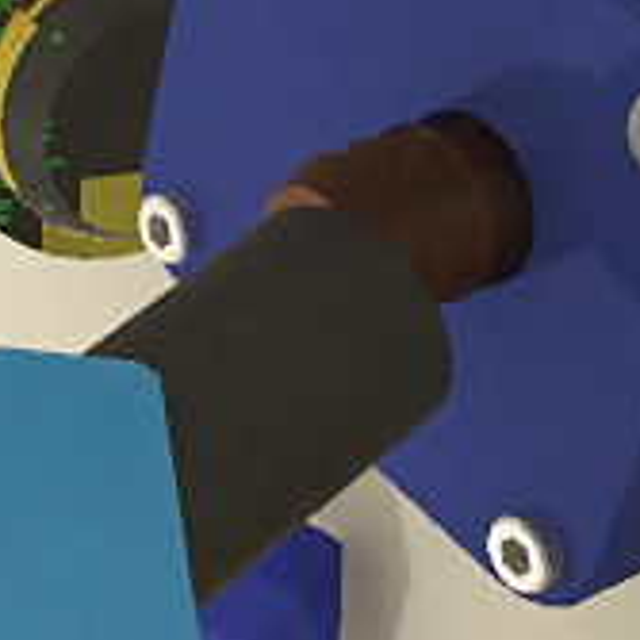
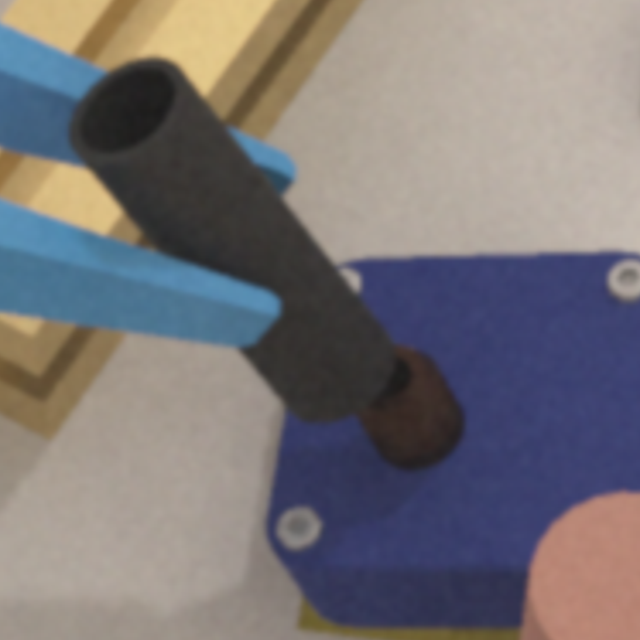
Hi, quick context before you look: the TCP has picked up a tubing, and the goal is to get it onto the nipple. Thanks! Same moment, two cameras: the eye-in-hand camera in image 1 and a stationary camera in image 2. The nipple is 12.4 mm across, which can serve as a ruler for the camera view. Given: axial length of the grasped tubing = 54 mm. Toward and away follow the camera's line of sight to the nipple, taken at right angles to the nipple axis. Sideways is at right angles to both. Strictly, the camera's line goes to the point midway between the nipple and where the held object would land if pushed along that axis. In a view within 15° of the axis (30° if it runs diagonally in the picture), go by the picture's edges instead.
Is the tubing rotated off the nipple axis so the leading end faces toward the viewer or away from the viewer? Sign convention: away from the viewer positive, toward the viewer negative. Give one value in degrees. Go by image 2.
-12
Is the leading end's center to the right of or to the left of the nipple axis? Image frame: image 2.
Left
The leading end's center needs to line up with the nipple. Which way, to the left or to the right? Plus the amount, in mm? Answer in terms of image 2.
Right, 5 mm
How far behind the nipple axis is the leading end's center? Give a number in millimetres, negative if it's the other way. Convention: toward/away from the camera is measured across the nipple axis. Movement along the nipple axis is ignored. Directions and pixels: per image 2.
3
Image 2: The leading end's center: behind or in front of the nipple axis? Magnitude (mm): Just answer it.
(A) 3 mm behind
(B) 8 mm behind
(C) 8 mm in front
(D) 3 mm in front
A
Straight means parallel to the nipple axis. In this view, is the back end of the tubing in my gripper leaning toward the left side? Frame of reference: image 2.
Yes
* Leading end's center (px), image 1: [350, 315]
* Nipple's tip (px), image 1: [310, 257]
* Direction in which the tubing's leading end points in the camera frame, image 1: [0.72, -0.47, 0.51]
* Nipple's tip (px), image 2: [388, 377]
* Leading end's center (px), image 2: [339, 373]
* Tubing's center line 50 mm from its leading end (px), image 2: [145, 132]
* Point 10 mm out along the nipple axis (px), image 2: [365, 338]
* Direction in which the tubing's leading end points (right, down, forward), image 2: [0.46, 0.56, 0.69]
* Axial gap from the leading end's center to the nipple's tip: 2 mm
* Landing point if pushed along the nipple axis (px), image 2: [344, 380]
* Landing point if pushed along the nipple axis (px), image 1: [372, 306]
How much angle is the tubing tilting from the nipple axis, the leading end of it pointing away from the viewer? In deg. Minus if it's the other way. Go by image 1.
2
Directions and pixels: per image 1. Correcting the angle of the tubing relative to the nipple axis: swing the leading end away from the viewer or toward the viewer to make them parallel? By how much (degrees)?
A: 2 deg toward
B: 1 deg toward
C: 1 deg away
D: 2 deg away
A
